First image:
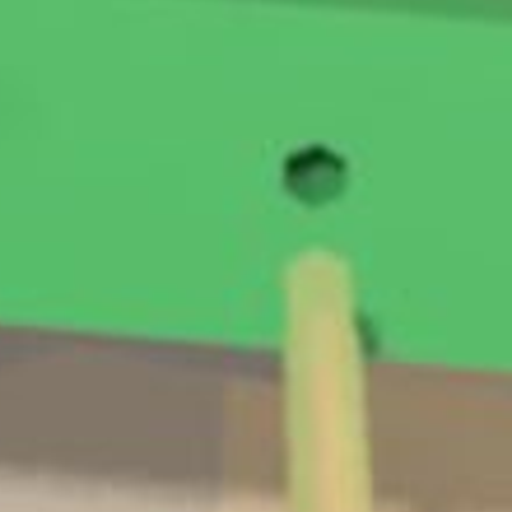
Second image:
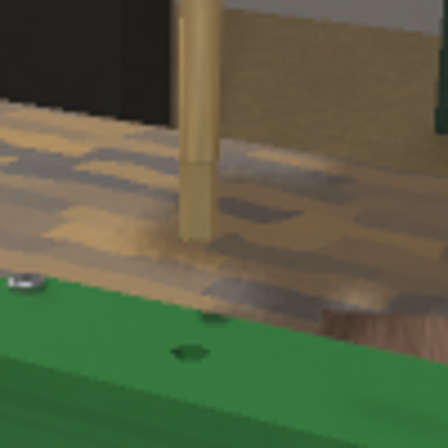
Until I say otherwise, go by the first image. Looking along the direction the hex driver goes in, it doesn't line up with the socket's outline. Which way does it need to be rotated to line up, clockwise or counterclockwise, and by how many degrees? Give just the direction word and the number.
clockwise 8
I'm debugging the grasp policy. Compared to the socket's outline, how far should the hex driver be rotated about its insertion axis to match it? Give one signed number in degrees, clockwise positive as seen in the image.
8°
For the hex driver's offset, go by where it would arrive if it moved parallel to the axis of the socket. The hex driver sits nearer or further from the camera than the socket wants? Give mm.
Further, 1.1 mm.
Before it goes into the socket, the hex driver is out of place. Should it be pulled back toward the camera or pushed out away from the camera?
Pulled back
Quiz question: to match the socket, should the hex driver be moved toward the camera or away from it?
Toward it
